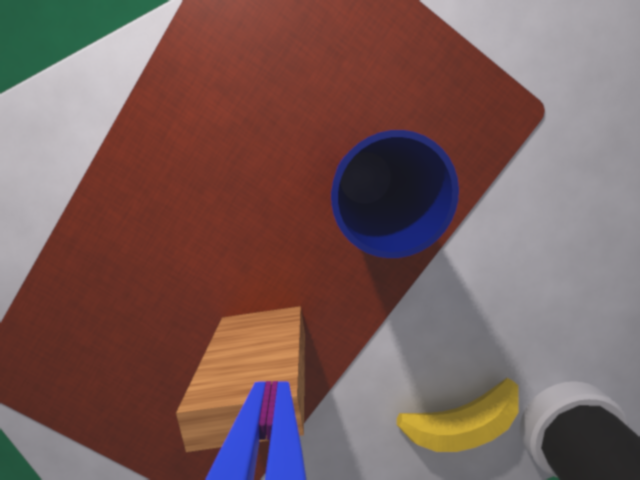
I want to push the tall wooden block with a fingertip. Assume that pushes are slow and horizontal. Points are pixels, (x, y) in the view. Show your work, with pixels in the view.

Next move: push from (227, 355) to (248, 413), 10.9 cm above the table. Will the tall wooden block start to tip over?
Center of mass: (254, 364)
The push is 10.9 cm up, and the edge of the base is 1.3 cm past the center of mass.
Tipping takes table friction over about 0.1, and most tables have more.
Answer: Yes.
